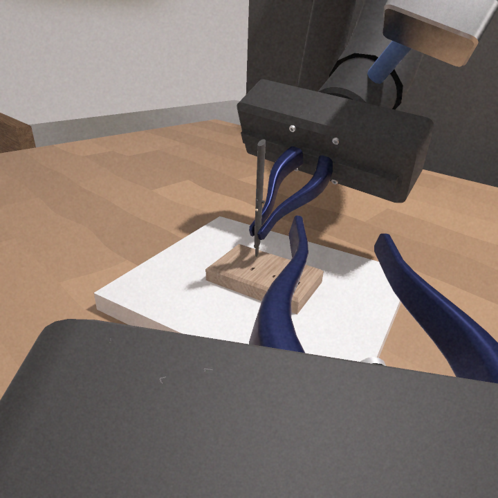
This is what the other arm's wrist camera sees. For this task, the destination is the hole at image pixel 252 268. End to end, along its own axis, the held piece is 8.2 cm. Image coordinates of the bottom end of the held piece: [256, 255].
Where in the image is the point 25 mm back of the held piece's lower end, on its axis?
[258, 225]
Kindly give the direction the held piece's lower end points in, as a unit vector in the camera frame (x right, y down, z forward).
[-0.03, 0.79, 0.62]
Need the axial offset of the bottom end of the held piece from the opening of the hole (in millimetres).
5.6
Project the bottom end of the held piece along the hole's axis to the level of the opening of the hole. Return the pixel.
[256, 262]
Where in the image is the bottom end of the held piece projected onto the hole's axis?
[252, 261]
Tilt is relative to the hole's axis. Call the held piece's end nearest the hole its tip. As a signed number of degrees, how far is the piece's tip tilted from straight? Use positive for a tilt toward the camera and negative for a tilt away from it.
-9°
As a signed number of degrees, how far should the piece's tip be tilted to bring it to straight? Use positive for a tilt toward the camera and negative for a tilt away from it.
+9°
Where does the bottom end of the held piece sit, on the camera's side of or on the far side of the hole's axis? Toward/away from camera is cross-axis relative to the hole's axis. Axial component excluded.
Far side
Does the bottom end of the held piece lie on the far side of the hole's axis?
Yes
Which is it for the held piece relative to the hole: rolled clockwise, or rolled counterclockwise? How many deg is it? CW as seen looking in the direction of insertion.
Can't tell exactly from this view: somewhere between 41° clockwise and 28° counterclockwise. I'd look again from closer, or from another side.
